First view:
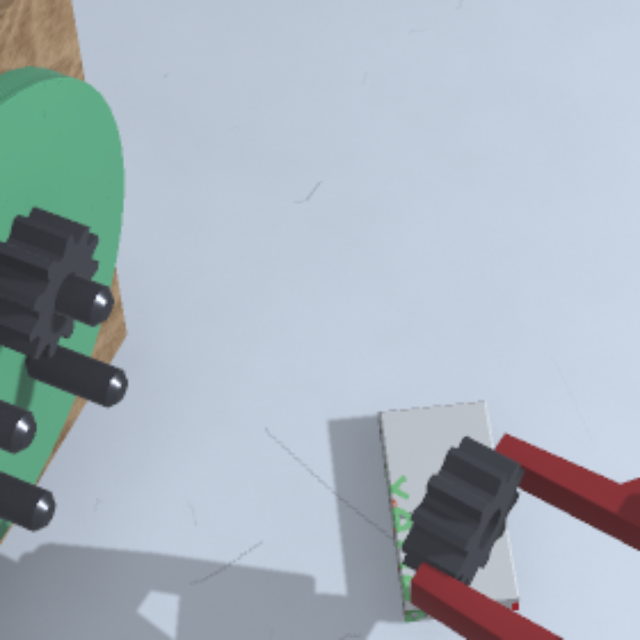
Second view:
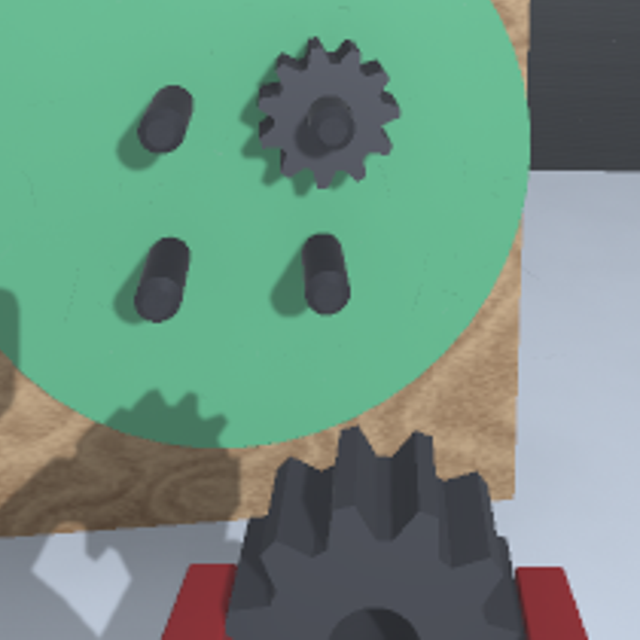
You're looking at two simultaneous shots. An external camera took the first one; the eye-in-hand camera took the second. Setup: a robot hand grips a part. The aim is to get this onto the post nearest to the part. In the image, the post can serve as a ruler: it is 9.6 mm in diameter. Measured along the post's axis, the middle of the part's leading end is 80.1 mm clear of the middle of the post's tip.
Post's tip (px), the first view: [122, 391]
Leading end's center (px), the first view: [436, 500]
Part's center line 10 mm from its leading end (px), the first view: [475, 521]
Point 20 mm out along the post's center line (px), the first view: [197, 420]
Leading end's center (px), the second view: [375, 555]
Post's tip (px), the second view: [328, 297]
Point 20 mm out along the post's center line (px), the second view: [336, 346]
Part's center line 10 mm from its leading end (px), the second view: [374, 625]
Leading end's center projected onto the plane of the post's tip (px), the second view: [329, 267]
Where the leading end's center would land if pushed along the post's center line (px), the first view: [119, 377]

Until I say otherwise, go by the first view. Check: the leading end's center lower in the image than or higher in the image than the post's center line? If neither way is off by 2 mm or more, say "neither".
Higher

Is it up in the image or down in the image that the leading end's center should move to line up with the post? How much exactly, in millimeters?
Down, 2.7 mm

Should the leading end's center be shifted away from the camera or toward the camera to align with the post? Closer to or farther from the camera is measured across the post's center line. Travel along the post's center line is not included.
Away

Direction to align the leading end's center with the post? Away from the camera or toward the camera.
Away

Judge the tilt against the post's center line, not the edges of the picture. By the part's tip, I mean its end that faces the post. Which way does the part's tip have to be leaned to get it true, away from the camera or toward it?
Toward

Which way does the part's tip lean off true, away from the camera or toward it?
Away

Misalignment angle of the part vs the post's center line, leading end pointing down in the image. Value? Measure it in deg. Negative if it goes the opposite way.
-6.8

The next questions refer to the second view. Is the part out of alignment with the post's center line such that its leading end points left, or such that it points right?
Right

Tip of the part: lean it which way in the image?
Left
